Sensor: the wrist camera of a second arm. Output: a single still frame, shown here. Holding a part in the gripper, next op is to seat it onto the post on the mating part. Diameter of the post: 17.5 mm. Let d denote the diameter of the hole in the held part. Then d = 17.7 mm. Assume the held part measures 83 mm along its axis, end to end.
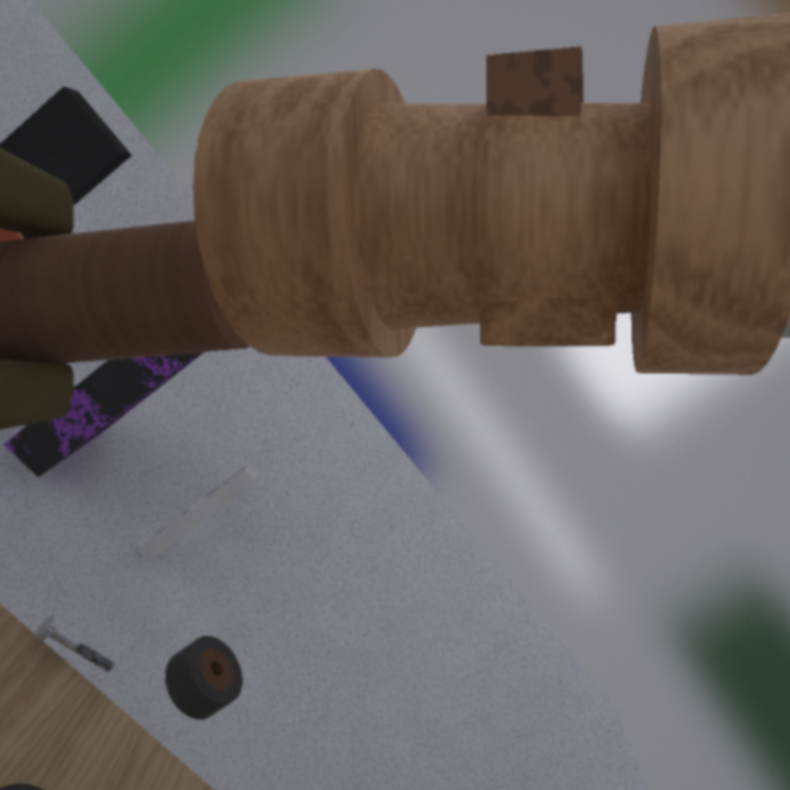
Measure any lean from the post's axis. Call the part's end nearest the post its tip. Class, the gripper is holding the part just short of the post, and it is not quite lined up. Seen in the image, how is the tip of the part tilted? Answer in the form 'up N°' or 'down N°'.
up 4°
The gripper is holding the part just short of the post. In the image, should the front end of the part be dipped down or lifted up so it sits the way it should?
down
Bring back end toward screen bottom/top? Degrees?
Toward screen top, 4°
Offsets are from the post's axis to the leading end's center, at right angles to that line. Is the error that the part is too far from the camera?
No
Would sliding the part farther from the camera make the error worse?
No
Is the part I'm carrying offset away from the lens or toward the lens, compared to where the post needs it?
It's offset toward the lens.
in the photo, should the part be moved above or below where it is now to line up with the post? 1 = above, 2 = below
2
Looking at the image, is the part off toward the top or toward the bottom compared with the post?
It's off toward the top of the image.
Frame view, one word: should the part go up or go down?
down
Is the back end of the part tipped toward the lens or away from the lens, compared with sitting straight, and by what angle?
Toward the lens, 6°
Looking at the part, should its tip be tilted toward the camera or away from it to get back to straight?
toward
